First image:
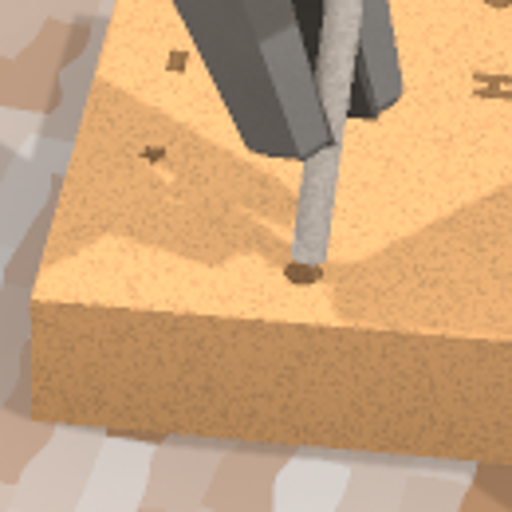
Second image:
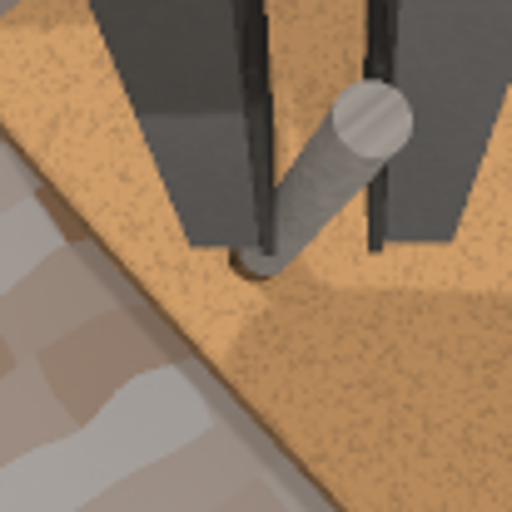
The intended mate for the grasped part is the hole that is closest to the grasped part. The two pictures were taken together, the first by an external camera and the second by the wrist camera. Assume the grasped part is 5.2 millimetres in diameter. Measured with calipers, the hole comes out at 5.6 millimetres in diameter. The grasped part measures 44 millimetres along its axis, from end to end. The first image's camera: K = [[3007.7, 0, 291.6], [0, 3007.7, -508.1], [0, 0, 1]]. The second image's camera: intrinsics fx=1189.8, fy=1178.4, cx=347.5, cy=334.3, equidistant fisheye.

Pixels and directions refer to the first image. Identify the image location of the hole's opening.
[303, 272]
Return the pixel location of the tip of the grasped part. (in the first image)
[308, 254]
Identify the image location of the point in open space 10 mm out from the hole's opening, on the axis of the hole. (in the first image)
[305, 215]
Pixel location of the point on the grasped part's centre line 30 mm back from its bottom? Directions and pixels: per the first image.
[334, 71]
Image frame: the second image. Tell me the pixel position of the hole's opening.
[255, 255]
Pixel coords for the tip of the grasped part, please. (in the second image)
[266, 250]
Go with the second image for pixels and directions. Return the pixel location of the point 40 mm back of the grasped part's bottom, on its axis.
[359, 134]
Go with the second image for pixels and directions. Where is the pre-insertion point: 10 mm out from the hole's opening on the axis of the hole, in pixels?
[257, 234]
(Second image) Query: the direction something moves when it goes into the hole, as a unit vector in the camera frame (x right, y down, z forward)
[-0.09, 0.12, 0.99]
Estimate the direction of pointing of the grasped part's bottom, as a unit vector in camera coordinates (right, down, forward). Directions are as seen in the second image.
[-0.22, 0.12, 0.97]
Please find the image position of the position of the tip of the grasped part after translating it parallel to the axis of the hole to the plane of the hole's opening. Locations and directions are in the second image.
[265, 255]
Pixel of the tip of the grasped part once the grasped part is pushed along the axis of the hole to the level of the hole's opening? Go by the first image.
[308, 269]
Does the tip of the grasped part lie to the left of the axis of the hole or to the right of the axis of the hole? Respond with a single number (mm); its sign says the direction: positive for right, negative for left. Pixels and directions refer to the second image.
1.0
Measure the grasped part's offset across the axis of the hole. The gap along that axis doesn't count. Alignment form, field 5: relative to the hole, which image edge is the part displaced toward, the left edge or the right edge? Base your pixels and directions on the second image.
Right edge
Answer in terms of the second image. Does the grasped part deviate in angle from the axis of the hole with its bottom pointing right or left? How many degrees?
Left, 7.5°
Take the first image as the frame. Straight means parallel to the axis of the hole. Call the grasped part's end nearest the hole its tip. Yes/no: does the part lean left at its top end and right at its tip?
no
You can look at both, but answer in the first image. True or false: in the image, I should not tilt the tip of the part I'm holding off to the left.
True
